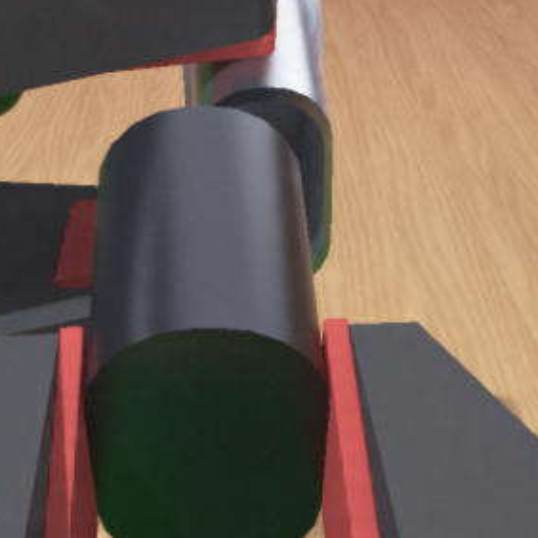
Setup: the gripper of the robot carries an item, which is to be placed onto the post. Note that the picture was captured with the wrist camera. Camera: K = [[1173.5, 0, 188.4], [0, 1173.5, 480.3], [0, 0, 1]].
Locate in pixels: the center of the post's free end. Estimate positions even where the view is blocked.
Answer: [264, 197]
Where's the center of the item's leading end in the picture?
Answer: [200, 238]
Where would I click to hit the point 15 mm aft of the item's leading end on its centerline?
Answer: [205, 383]
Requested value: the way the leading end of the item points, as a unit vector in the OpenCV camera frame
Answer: [-0.01, -0.76, 0.65]
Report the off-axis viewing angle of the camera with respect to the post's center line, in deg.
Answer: 33.1
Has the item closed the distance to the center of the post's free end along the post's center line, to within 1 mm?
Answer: No
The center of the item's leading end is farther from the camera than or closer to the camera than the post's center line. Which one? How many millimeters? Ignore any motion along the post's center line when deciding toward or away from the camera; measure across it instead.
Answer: 0.5 mm closer
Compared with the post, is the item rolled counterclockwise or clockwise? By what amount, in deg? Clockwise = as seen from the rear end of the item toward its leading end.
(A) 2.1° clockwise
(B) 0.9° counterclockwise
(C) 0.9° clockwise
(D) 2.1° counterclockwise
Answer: A
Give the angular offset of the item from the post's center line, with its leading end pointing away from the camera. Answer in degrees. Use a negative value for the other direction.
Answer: -3.2
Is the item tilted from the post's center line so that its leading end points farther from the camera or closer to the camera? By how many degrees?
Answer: 3.2° closer
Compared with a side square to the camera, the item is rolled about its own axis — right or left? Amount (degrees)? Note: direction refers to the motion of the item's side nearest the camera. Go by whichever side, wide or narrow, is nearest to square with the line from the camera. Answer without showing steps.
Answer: 0.0°
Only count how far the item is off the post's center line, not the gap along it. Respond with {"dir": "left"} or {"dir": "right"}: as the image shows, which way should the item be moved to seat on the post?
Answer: {"dir": "right"}
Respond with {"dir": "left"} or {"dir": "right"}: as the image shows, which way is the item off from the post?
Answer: {"dir": "left"}
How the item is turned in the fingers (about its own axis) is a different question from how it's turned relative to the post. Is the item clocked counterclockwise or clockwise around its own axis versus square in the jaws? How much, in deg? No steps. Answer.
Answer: 0.0°
